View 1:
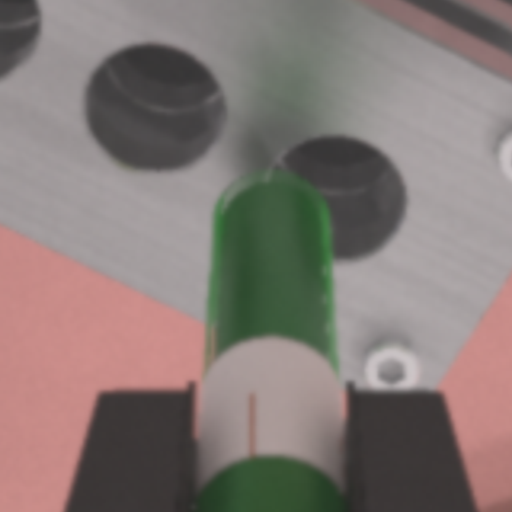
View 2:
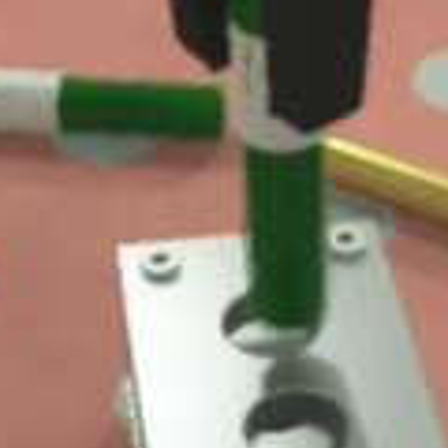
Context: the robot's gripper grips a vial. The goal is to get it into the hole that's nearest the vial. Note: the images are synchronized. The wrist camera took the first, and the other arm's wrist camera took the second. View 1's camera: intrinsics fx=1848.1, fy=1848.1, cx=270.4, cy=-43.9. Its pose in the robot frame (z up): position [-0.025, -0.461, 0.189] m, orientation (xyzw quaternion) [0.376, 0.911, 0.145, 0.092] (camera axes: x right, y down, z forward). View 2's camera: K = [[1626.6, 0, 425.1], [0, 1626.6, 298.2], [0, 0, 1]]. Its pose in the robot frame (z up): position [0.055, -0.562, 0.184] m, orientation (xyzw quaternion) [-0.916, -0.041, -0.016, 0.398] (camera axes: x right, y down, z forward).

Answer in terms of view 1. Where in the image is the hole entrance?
(334, 200)
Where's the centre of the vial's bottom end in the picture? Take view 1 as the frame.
(270, 217)
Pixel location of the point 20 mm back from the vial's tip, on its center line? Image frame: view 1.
(270, 334)
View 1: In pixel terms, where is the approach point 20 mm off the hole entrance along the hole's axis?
(327, 309)
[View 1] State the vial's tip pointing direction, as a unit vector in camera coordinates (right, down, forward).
[0.00, -0.34, 0.94]
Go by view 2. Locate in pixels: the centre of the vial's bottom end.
(289, 314)
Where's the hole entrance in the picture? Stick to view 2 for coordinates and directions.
(271, 321)
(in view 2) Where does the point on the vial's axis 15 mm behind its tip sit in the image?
(285, 222)
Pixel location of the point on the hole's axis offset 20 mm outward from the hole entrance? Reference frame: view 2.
(270, 206)
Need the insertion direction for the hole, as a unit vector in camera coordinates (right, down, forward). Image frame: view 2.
[-0.06, 0.73, 0.68]
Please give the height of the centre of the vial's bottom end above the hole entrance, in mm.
6.3
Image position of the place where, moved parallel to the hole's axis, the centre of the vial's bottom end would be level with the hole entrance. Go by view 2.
(289, 349)
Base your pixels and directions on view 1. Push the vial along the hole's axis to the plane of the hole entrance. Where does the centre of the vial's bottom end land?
(274, 186)
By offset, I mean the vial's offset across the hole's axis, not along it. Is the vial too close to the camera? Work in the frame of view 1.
Yes.
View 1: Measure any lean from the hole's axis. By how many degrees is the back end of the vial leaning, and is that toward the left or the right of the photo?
3.4°, toward the right.
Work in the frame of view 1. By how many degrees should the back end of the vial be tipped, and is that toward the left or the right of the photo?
3.4°, toward the left.
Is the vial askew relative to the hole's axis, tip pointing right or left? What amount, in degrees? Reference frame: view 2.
1.9° right
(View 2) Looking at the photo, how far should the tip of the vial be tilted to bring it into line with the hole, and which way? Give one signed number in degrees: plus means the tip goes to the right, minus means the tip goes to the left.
-1.9°
